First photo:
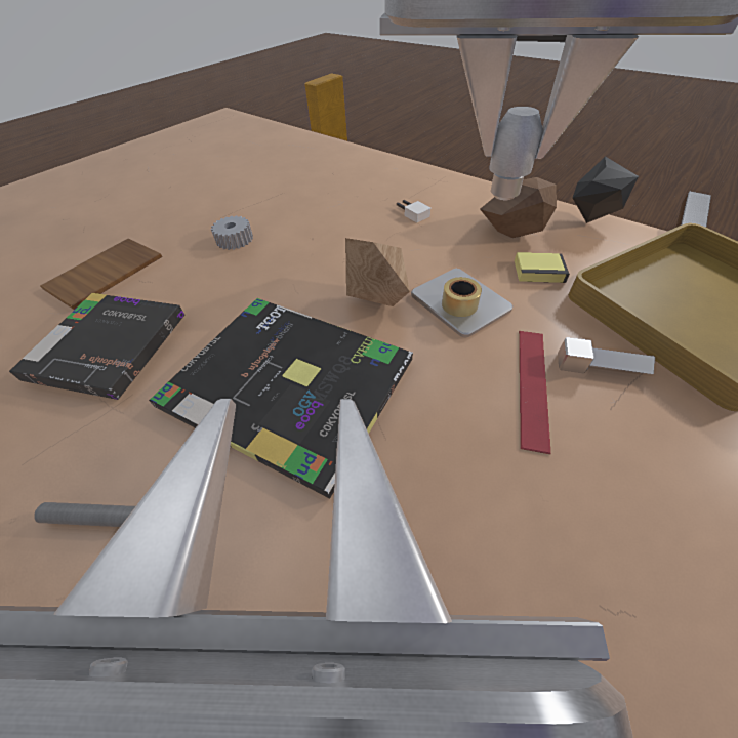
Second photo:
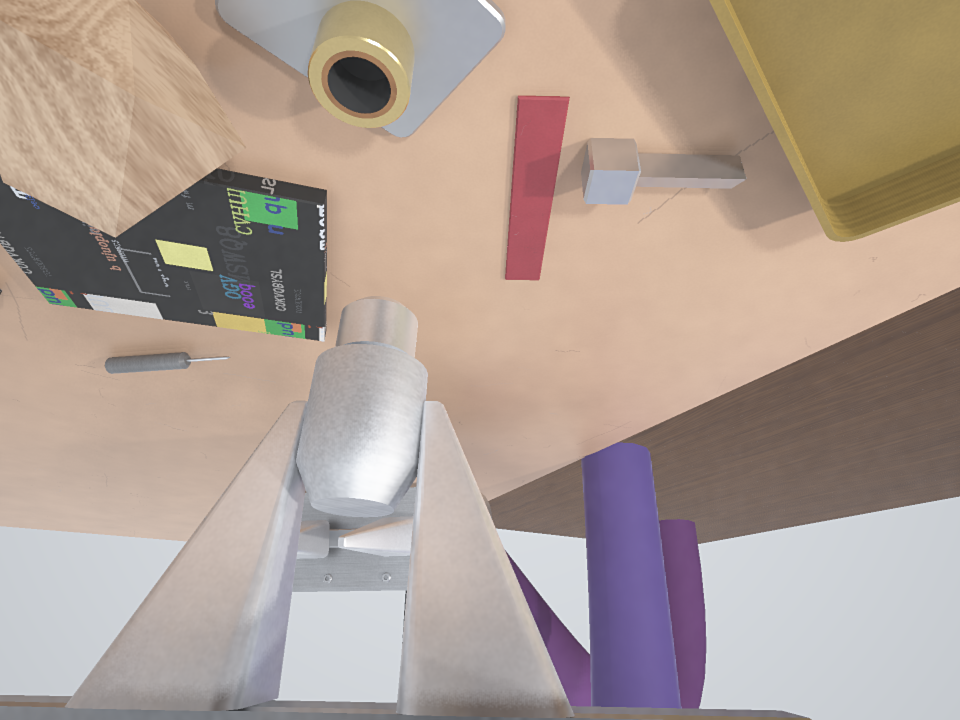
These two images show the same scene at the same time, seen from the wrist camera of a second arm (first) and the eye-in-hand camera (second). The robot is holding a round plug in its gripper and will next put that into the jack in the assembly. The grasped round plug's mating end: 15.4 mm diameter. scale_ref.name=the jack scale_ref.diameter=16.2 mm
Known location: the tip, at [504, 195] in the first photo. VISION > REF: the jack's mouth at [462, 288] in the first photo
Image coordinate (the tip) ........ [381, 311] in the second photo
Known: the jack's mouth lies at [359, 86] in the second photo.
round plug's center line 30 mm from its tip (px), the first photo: [518, 134]
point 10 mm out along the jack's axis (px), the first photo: [465, 276]
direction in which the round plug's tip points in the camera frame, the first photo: [0.04, 0.65, 0.76]
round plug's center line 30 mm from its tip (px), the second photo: [361, 451]
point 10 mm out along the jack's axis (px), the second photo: [354, 112]
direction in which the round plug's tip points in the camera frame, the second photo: [0.03, -0.87, 0.48]
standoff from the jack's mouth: 67 mm
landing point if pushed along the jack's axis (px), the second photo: [409, 96]
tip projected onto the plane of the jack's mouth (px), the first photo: [481, 292]

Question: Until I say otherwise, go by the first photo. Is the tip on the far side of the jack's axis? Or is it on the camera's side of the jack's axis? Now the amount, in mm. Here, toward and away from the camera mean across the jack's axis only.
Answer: camera's side, 2 mm

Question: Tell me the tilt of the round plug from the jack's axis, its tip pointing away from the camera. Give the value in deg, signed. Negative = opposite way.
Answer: -1.0

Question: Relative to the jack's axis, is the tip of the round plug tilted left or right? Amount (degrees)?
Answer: right, 0.5°

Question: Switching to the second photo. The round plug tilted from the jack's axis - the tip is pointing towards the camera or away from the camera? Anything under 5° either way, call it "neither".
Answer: neither
